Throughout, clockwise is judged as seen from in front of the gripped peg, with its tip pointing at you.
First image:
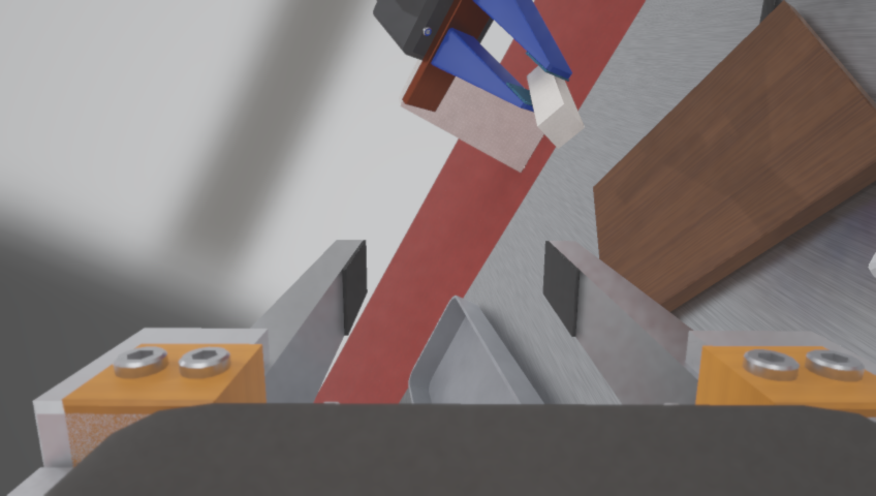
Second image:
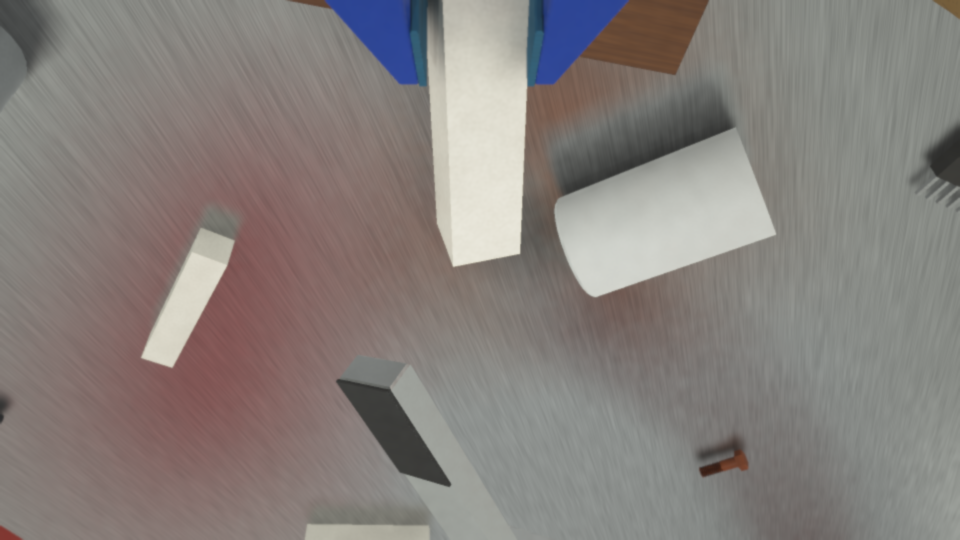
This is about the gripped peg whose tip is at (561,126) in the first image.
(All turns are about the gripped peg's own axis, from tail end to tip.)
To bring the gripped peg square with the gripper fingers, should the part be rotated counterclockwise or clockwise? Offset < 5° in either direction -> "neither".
counterclockwise

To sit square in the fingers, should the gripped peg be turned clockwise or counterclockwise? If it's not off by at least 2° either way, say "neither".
counterclockwise

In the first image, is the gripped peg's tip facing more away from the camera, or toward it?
toward
